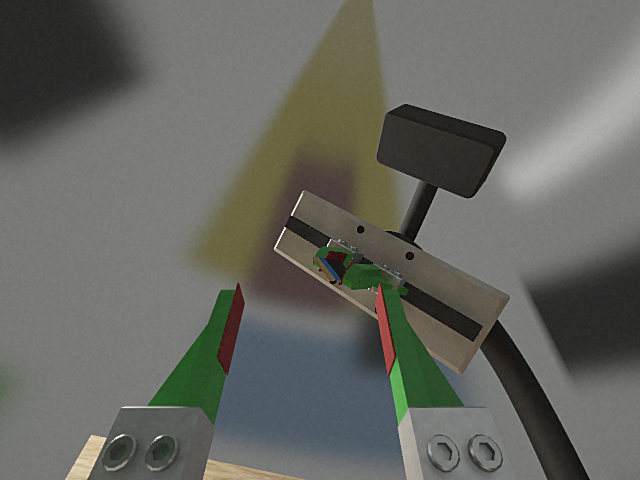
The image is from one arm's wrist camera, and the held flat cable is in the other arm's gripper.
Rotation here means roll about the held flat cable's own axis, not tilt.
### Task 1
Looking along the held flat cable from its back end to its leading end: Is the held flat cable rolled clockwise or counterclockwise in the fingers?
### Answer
Counterclockwise
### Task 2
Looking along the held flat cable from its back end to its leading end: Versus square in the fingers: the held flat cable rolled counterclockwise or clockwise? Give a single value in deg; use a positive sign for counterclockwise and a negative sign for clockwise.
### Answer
19
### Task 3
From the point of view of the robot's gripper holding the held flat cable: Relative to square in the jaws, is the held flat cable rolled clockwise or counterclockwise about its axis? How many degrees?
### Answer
19° counterclockwise
